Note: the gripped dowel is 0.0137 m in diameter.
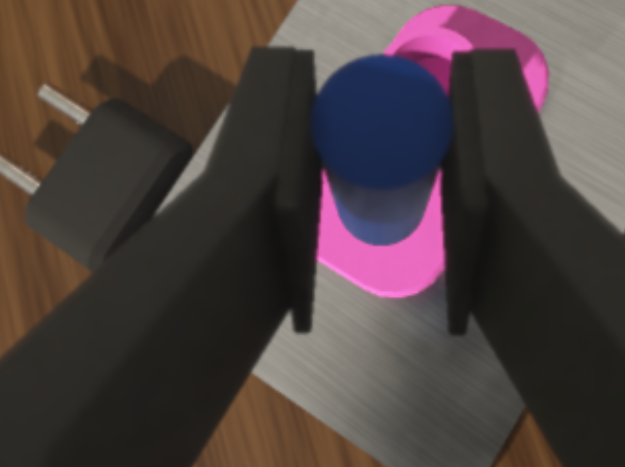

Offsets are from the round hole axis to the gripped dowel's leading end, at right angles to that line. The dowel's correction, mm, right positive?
14.8 mm

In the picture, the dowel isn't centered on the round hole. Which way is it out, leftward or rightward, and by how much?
Leftward, 14.8 mm

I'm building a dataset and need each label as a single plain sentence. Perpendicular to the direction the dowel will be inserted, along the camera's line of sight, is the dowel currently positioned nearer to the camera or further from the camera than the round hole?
It is positioned nearer to the camera.

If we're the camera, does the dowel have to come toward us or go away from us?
away from us

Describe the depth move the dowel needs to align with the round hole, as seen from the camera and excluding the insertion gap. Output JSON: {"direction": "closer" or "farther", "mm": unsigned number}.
{"direction": "farther", "mm": 22.8}

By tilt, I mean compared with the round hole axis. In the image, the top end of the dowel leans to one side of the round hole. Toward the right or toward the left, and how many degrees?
Toward the right, 7°

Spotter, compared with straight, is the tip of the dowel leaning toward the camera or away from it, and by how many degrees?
Away from the camera, 6°
